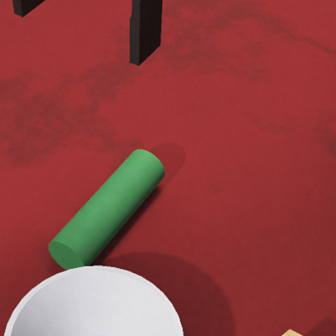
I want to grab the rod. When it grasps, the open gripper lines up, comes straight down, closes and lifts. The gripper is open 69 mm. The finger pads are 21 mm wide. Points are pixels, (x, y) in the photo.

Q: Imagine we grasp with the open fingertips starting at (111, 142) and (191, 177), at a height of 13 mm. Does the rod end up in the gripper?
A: Yes
